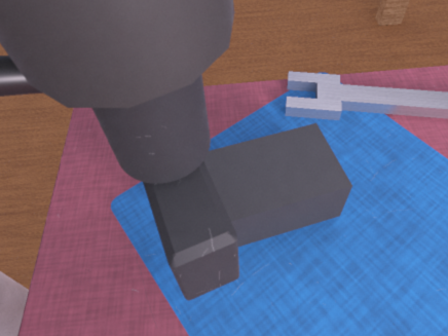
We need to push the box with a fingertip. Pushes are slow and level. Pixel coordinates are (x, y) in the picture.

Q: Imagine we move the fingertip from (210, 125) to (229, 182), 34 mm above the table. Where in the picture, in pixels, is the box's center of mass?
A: (269, 186)

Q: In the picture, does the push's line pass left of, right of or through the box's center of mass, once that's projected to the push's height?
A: Left of it

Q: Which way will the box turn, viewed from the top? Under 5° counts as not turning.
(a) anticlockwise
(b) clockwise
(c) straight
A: a
